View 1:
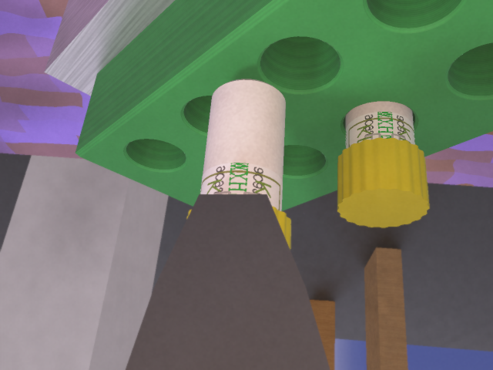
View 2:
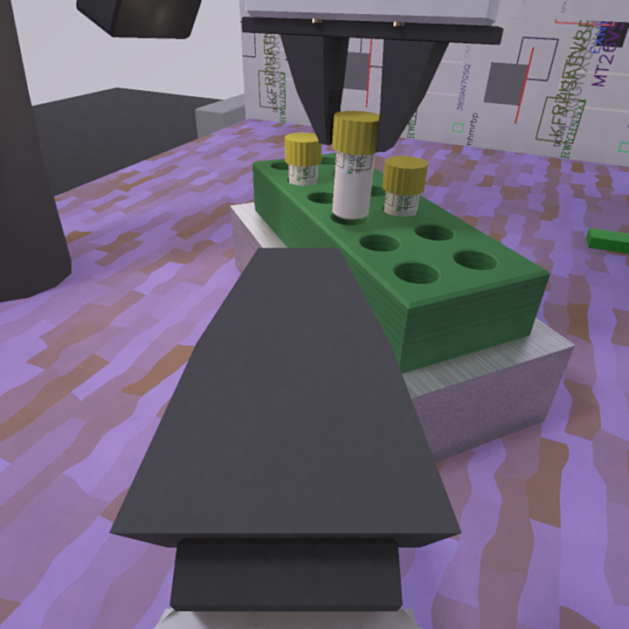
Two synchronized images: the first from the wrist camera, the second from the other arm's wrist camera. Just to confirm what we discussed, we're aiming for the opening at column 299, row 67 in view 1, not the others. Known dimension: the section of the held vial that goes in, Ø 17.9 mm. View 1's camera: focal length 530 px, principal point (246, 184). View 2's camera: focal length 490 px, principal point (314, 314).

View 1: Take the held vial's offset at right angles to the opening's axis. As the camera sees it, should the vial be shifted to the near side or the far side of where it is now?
the near side
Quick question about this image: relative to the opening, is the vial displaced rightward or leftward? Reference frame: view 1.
It's displaced leftward.
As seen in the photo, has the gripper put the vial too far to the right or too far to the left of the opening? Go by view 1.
It has put it too far to the left.
